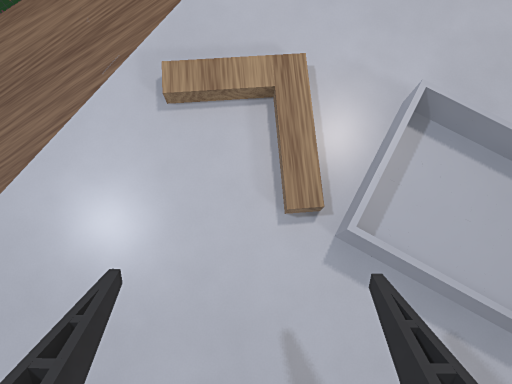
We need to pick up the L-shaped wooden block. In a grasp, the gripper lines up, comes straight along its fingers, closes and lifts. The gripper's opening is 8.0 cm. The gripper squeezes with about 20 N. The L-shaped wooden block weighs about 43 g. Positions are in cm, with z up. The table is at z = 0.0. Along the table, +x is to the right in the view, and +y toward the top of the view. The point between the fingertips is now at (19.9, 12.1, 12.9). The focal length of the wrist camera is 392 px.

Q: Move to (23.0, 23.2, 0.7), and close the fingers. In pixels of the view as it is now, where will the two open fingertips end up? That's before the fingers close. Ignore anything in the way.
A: (234, 115) and (349, 118)

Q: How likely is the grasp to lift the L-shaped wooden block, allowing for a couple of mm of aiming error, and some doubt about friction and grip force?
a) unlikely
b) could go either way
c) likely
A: c
